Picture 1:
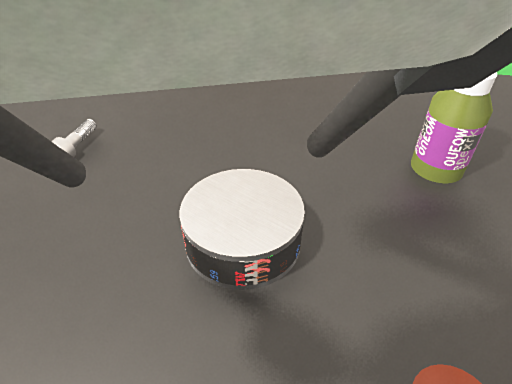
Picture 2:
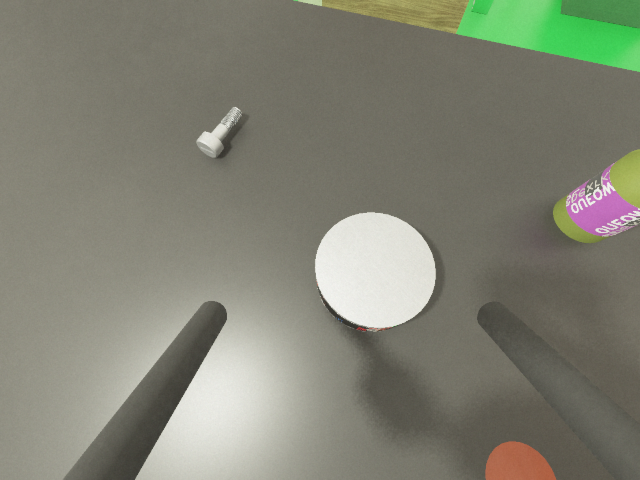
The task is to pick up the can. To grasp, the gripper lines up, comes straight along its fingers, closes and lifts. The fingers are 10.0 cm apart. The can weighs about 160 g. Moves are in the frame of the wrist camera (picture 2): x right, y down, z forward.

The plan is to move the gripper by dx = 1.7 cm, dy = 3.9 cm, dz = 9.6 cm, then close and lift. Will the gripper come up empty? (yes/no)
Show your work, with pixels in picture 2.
Open fingertips: (291, 332) and (427, 332)
Their height above the table: 0.9 cm
Way in: clear.
The fingers overlap it by 0.6 cm from their tips.
They only catch its edge, so the first finger pushes it aside.
Answer: yes

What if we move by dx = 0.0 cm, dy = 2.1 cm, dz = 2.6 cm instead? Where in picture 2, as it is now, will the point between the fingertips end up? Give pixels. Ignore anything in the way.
(345, 342)

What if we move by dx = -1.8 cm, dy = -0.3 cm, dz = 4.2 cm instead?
(310, 288)

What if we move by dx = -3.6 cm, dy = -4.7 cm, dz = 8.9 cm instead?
(287, 215)
